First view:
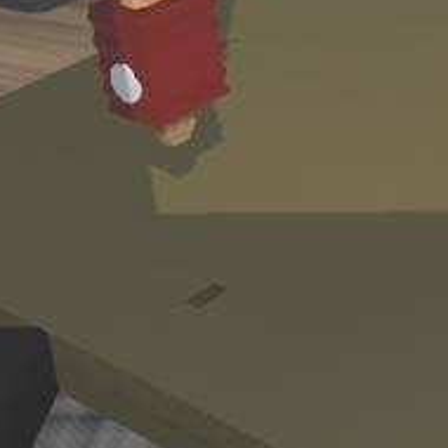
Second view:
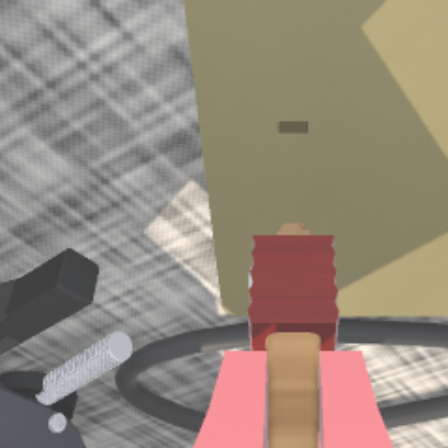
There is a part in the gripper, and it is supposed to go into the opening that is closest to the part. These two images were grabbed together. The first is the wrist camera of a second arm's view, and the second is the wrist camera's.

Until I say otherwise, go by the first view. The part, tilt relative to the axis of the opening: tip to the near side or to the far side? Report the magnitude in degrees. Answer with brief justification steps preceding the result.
Tip at [177, 141]
10 mm back along its center line: [162, 61]
If it were straight, that would be at [162, 61]
The difference has a component of 0.0 px to the near side
At about 3.51 px/mm, that's 0.0 / 3.51 = 0.0 mm
Its rear end leans asin(0.0 / 10) = 0° that way
Answer: 0°
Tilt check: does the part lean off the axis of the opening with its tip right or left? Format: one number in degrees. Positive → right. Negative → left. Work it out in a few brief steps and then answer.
Tip at [177, 141]
10 mm back along its center line: [162, 61]
If it were straight, that would be at [162, 61]
The difference has a component of 0.0 px right
At about 9.19 px/mm, that's 0.0 / 9.19 = 0.0 mm
Its rear end leans asin(0.0 / 10) = 0° that way
Answer: 0
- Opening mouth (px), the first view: [206, 293]
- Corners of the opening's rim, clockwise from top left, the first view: [184, 299], [212, 280], [228, 287], [199, 306]
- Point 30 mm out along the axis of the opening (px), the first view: [164, 73]
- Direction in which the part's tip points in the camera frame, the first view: [0.05, 0.85, 0.53]
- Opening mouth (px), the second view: [293, 128]
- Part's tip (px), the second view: [293, 226]
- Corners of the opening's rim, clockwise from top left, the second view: [279, 122], [307, 122], [307, 134], [279, 134]
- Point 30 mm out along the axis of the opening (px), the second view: [293, 277]
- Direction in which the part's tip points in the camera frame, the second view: [0.00, -0.61, 0.79]
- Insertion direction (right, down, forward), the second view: [0.00, -0.61, 0.79]
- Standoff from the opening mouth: 21.4 mm
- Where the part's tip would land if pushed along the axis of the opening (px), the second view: [293, 128]
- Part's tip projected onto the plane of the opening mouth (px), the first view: [206, 293]
